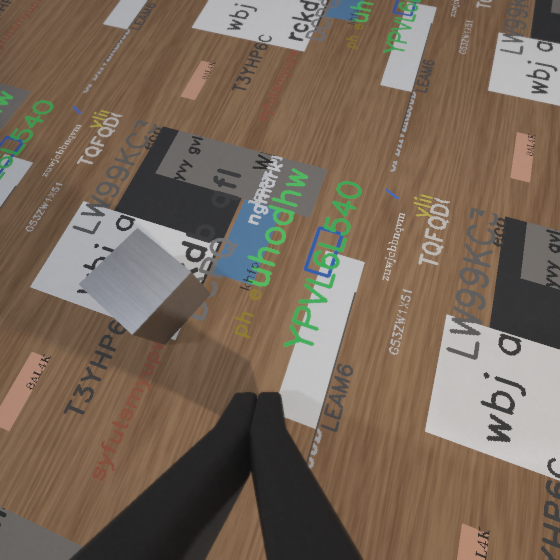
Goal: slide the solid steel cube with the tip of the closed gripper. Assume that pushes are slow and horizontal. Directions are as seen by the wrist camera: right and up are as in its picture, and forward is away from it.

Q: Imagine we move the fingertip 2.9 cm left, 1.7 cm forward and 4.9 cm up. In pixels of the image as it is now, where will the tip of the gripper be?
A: (191, 281)

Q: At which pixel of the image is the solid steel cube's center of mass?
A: (152, 289)

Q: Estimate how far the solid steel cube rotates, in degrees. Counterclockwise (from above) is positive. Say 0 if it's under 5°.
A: 36
